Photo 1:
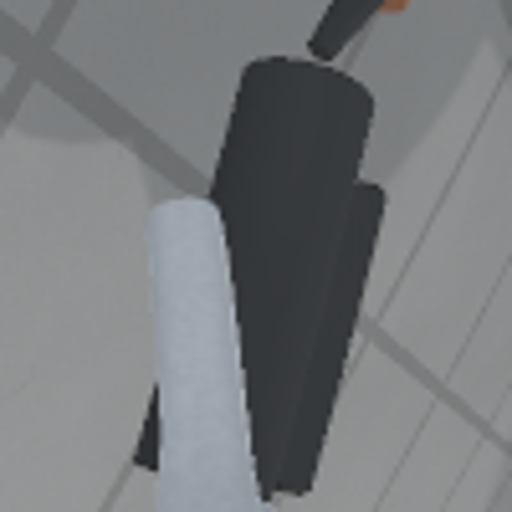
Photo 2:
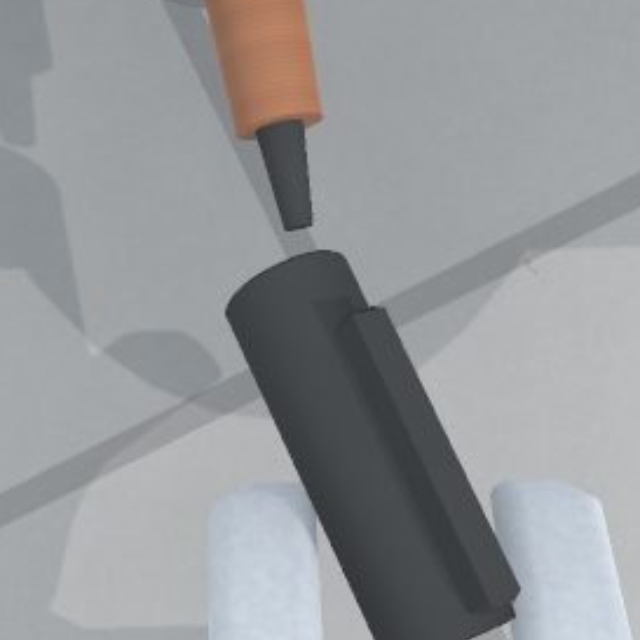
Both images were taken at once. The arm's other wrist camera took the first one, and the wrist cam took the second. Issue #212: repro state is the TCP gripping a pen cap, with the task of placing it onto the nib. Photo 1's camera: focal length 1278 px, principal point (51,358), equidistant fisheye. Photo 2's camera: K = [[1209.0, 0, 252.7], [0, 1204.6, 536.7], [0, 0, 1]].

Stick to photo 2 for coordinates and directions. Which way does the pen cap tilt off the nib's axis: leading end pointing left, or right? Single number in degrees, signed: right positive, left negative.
-13.4
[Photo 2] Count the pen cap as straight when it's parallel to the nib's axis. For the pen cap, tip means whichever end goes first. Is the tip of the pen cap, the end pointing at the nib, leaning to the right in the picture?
No
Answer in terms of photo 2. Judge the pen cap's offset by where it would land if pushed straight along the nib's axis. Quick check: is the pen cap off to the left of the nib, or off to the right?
It's off to the left.
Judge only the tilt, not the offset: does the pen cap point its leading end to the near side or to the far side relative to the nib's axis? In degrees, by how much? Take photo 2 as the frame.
far side, 14.8°
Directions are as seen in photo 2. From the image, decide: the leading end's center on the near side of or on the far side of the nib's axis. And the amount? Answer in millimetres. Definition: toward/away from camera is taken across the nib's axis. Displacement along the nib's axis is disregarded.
near side, 2.3 mm
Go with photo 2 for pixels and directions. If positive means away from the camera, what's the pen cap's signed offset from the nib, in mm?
-2.3 mm
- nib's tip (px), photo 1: (319,52)
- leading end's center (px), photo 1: (309,85)
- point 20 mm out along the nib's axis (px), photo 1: (172,255)
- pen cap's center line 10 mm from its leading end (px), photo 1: (276,213)
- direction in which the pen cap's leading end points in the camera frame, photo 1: [0.28, -0.95, 0.11]
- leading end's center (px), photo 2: (284,284)
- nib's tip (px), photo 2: (299,227)
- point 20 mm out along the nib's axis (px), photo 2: (348,482)
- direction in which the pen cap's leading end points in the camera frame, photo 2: [-0.40, -0.90, 0.17]
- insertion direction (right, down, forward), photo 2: [-0.20, -0.97, -0.11]
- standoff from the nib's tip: 4.2 mm
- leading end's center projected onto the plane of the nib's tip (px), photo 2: (273,228)
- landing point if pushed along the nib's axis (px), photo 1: (339,44)
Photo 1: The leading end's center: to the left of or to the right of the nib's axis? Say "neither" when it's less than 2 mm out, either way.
neither
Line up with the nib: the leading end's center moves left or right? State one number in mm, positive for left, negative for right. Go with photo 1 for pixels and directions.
0.8
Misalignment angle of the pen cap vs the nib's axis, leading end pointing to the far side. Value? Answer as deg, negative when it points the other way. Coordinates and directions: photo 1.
-3.2
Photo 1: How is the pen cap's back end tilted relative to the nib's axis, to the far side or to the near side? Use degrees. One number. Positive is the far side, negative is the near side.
3.2
